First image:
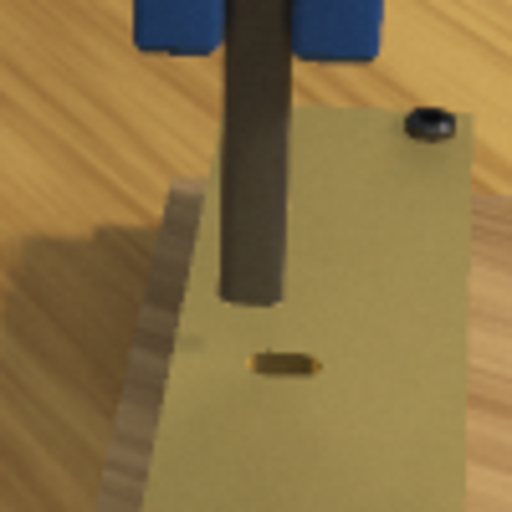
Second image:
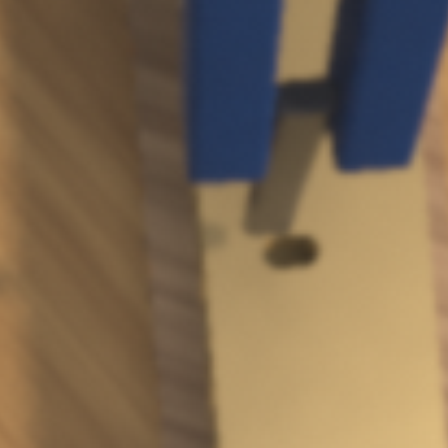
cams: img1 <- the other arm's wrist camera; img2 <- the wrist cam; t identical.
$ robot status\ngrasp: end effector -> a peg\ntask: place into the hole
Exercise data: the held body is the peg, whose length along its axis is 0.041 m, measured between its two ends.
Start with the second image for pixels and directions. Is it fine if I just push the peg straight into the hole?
Not yet. Tilt the peg's tail end 2.1 degrees further from the camera, pivoting on its bottom. Shift the peg 4.4 mm to the right. Then guide it straight in.
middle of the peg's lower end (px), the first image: (251, 299)
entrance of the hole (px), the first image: (284, 364)
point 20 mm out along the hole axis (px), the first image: (290, 207)
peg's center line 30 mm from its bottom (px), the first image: (257, 58)
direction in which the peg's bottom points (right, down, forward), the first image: [0.01, 0.83, 0.56]
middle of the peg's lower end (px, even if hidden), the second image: (266, 223)
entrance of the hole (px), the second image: (291, 251)
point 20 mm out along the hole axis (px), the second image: (308, 198)
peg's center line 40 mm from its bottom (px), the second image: (304, 99)
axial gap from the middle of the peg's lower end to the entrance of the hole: 7.0 mm
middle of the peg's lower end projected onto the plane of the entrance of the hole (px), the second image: (262, 240)
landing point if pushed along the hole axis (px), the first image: (250, 352)

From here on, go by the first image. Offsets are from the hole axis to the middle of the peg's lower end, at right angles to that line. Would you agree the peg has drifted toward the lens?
No
